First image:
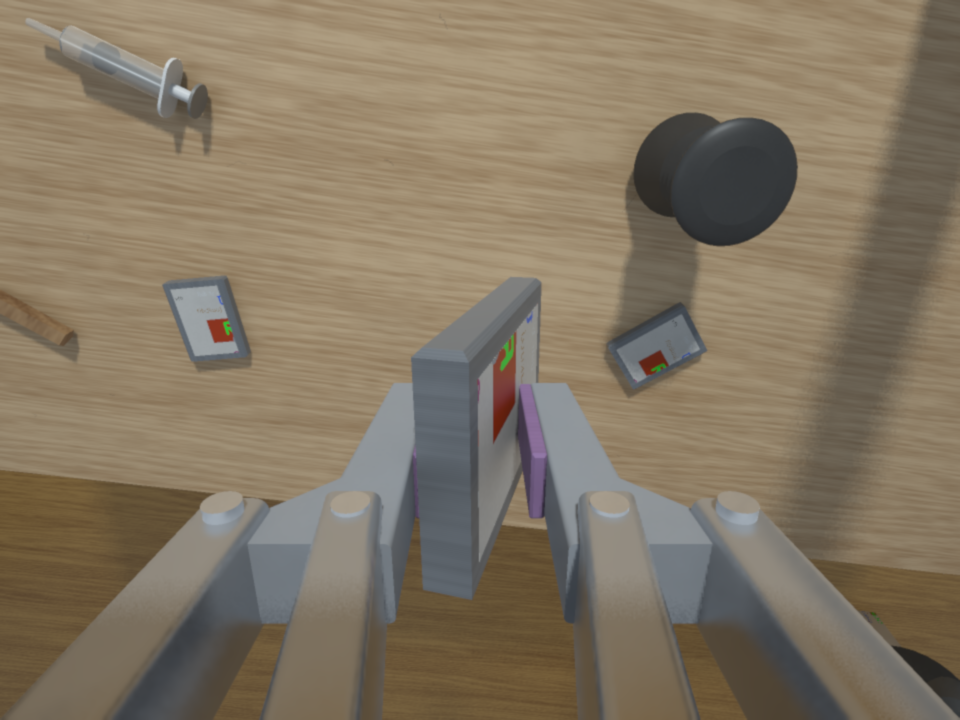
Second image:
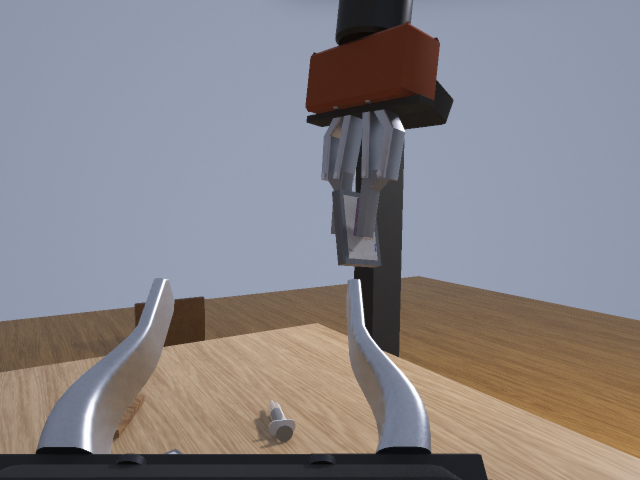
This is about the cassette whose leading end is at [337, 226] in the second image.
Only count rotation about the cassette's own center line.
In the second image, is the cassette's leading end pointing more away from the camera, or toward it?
Toward
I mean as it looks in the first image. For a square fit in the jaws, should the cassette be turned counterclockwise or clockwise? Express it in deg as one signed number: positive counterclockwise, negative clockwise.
16
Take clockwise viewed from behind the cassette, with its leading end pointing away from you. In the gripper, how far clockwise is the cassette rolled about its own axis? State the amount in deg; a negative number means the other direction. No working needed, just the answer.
16
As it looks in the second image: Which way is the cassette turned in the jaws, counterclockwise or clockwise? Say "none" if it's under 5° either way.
Counterclockwise
